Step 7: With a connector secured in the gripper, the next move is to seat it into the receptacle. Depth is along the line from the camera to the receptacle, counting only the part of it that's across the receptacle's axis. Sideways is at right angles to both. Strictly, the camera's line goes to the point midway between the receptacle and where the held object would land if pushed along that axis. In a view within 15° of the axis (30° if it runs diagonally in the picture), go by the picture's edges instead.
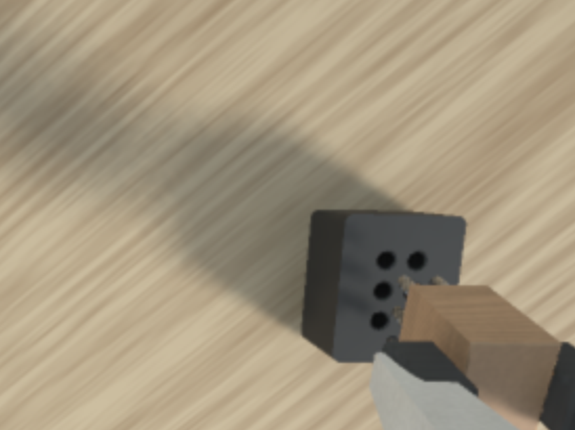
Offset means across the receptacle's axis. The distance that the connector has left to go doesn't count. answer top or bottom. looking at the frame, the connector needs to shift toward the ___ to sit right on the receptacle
top

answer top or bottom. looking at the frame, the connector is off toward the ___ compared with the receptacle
bottom

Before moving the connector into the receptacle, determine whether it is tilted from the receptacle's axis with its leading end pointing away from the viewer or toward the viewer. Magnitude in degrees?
Toward, 4.5°

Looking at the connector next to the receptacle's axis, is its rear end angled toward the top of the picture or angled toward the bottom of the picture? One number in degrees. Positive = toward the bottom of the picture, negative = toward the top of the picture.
11.6

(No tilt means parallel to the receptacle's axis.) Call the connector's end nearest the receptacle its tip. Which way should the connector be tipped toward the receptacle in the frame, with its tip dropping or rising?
dropping

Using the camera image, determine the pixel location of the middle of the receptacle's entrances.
x=398, y=291

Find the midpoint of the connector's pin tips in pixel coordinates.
x=413, y=312

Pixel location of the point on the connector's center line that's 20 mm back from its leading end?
x=464, y=364

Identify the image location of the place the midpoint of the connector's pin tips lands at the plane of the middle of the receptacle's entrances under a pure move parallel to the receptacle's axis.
x=396, y=305
